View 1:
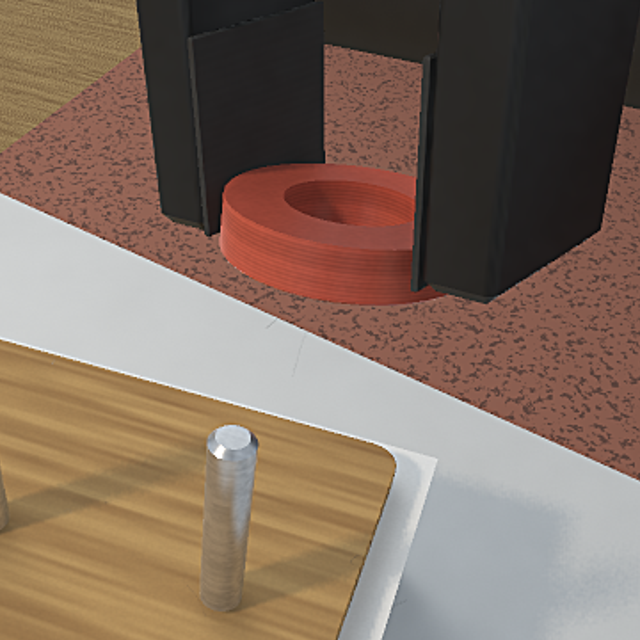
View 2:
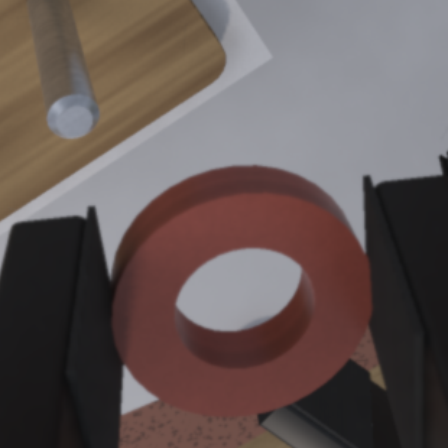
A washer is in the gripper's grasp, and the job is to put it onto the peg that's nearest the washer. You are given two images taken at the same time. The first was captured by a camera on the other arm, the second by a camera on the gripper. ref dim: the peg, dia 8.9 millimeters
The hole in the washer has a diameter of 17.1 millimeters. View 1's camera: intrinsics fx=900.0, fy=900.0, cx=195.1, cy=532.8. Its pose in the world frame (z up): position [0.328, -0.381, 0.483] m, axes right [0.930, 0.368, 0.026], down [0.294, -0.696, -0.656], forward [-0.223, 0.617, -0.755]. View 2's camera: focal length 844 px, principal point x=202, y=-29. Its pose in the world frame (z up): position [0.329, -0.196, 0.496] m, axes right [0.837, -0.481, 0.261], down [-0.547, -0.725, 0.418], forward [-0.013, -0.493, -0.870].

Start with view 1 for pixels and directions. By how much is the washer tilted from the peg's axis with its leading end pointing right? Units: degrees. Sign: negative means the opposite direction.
-1

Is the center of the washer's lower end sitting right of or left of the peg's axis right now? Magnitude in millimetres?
12.7 mm right

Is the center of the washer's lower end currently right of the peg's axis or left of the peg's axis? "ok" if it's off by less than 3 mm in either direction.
right

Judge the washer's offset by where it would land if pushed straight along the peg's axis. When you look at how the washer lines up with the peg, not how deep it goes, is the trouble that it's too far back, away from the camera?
No

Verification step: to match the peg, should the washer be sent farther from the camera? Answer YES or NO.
YES

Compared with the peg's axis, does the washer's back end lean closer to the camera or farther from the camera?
farther

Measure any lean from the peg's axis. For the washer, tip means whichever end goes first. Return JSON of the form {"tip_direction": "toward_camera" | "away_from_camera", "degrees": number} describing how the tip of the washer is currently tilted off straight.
{"tip_direction": "toward_camera", "degrees": 11}

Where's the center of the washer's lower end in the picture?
x=343, y=254

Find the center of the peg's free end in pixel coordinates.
x=233, y=437

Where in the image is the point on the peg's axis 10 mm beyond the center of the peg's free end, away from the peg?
x=236, y=391

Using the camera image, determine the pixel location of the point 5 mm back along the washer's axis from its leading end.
x=350, y=215

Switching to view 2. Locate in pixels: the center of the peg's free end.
x=74, y=121

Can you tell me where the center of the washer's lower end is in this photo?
x=235, y=275

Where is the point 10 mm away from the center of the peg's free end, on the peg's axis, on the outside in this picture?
x=82, y=158

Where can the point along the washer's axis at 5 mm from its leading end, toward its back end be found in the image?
x=243, y=301

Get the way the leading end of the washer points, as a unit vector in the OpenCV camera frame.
[-0.13, -0.29, 0.95]

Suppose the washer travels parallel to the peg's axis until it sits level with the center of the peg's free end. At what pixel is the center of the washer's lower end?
x=163, y=95

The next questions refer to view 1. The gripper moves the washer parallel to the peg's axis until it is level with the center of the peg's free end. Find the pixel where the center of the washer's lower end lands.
x=305, y=482
